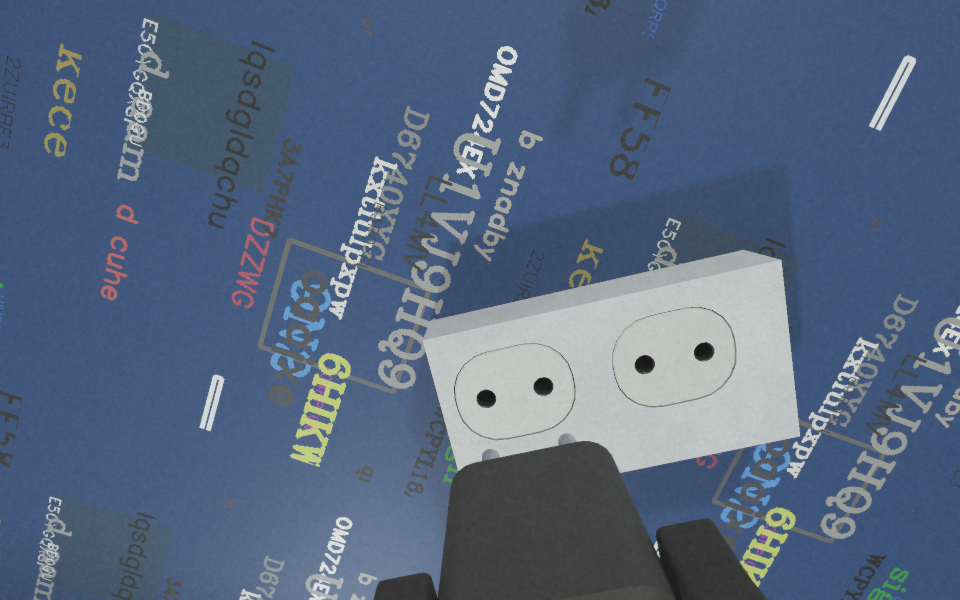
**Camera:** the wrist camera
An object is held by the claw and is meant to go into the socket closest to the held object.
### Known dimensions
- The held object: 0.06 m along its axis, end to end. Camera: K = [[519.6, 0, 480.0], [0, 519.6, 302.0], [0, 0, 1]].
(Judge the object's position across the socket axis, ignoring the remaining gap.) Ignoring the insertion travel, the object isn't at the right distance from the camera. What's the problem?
It's too close to the camera.

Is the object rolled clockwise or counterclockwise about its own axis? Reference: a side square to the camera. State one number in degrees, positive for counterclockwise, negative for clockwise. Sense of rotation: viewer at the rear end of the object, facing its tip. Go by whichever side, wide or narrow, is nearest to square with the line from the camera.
4

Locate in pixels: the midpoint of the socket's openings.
(514, 392)

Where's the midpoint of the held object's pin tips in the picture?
(528, 448)

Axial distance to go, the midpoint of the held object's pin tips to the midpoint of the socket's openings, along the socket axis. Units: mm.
41.7 mm

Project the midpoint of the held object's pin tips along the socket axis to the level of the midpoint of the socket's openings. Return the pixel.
(518, 383)
